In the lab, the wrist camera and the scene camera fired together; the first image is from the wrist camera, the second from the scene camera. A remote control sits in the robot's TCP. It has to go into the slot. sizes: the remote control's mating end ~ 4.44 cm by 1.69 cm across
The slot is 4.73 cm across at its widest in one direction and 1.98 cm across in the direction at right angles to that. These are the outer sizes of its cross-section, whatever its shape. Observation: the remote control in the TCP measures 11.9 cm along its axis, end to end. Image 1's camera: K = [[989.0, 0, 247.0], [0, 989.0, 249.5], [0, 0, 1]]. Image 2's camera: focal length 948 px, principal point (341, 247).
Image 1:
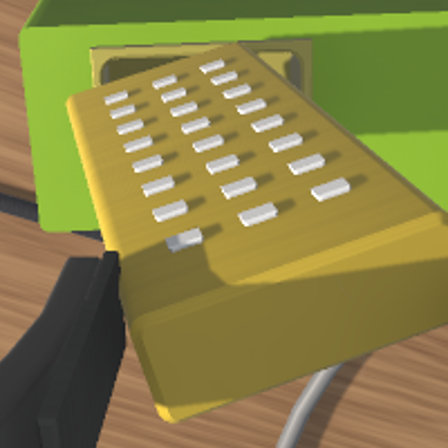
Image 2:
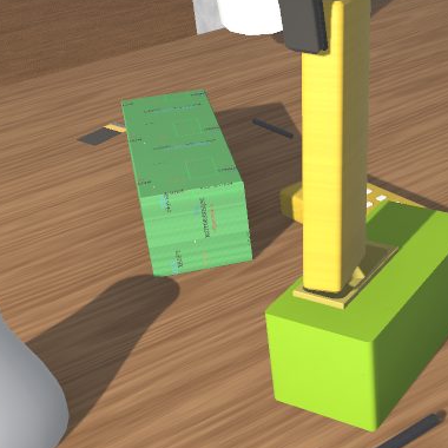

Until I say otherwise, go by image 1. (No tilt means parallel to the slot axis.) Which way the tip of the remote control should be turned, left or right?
It should be turned to the right.
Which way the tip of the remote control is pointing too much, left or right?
It points too much to the left.
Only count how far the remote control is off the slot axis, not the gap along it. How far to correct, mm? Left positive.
-9.6 mm
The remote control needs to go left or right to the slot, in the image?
Right
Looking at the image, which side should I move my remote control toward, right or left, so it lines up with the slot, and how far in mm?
Right, 9.6 mm
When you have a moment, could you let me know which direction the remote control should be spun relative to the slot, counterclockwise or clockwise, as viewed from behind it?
Clockwise
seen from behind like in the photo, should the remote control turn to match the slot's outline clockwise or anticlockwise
clockwise
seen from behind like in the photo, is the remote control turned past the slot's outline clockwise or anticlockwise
anticlockwise
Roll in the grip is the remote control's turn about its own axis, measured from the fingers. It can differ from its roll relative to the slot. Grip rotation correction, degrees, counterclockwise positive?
-14°
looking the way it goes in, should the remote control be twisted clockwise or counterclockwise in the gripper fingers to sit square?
clockwise
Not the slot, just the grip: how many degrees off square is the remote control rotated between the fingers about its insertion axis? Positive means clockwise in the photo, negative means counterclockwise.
-14°
